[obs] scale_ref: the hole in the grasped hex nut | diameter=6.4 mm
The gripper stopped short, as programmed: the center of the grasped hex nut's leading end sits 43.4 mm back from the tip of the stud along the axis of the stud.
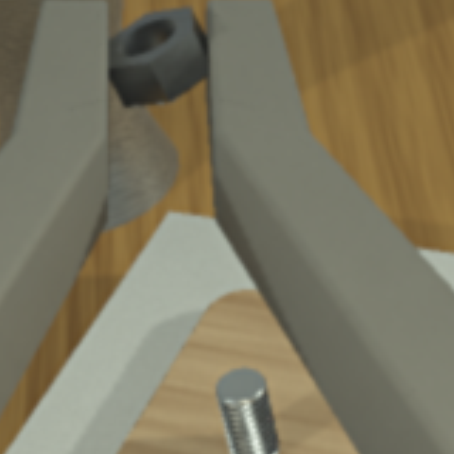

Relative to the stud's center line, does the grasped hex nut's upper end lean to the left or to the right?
left

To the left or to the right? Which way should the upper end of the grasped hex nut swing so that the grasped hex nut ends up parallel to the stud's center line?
right

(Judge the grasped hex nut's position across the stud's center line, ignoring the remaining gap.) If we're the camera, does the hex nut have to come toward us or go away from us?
away from us

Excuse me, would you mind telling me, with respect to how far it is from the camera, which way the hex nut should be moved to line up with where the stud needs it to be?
Farther from the camera

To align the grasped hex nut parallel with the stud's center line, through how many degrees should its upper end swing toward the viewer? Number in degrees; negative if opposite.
7
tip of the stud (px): (240, 384)
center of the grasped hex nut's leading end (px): (169, 78)
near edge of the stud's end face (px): (244, 402)
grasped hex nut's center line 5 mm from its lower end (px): (148, 38)
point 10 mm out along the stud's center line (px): (225, 319)
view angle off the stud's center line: 47 deg
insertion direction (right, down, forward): [0.18, 0.80, 0.57]
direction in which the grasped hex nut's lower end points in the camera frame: [0.41, 0.79, 0.45]
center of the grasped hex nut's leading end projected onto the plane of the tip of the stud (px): (241, 390)
